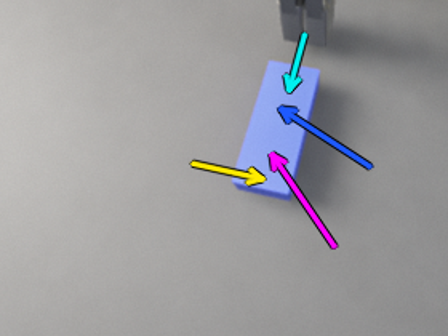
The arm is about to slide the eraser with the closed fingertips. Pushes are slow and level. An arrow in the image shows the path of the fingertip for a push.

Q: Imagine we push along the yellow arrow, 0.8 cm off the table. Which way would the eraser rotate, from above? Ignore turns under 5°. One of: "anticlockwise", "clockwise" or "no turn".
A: anticlockwise

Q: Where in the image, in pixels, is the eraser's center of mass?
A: (279, 128)

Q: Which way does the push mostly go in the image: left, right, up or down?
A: right

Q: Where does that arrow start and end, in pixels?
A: From (193, 163) to (262, 178)
